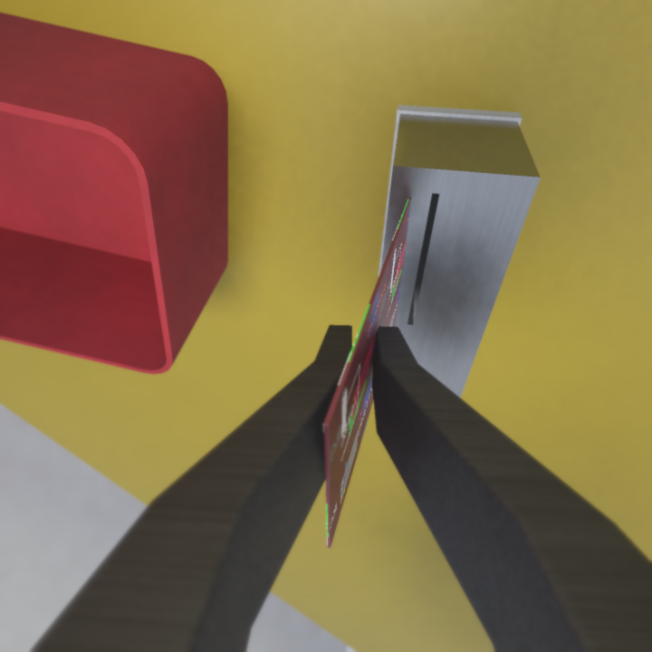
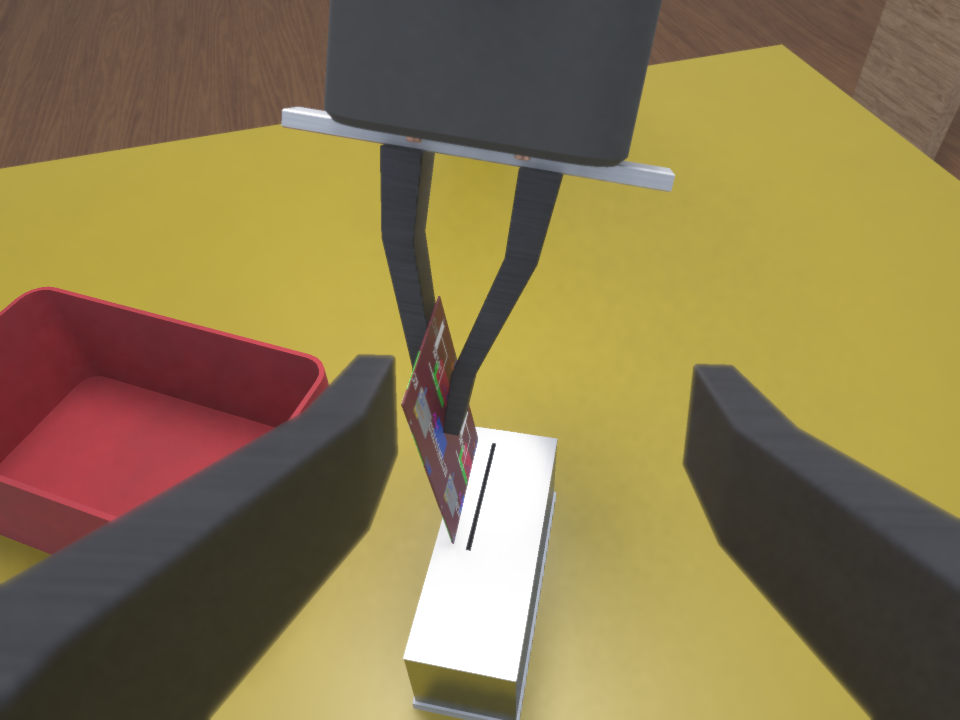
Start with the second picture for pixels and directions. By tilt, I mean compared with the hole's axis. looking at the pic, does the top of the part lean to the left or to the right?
left
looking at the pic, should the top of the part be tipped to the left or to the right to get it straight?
right
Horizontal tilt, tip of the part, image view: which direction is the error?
Right
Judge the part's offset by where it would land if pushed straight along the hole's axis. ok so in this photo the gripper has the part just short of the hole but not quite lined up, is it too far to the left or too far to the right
too far to the left
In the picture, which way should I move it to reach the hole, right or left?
right
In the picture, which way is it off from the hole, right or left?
left
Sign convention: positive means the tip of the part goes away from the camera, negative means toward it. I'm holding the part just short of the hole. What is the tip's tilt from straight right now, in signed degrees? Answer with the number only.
-3
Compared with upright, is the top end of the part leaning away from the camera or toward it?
away
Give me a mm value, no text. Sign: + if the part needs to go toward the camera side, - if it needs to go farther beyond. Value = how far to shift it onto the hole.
2
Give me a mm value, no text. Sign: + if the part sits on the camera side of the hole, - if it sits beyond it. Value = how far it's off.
-2
